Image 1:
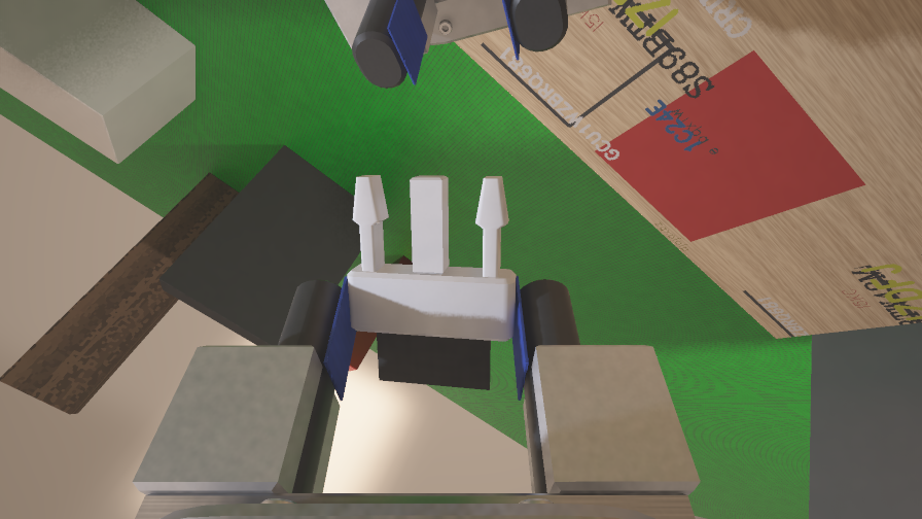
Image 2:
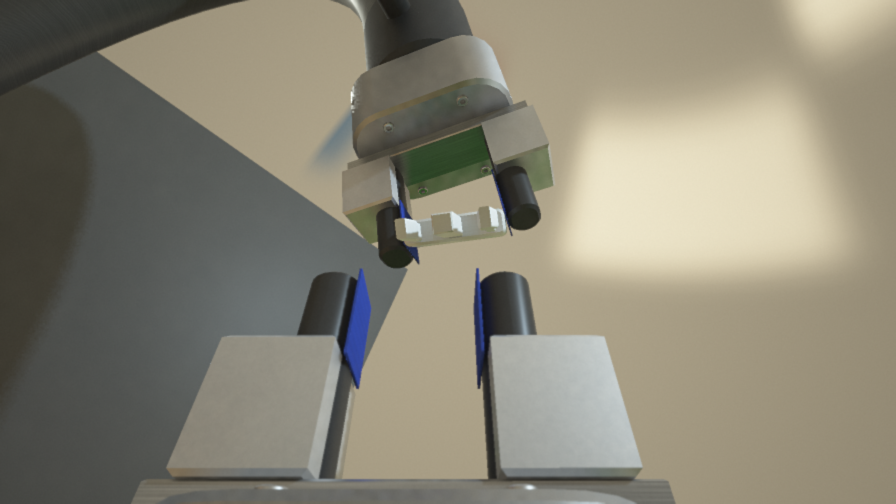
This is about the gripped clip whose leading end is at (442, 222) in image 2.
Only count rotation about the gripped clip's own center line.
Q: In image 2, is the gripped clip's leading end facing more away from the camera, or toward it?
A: toward
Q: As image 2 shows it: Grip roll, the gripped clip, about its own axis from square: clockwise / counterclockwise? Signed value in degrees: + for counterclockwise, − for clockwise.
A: -9.6
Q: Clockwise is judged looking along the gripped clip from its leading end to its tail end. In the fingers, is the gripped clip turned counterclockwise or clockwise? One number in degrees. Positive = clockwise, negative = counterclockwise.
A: 9.6
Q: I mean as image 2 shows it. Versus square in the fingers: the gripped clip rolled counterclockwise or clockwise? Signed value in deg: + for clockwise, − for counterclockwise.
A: 9.6
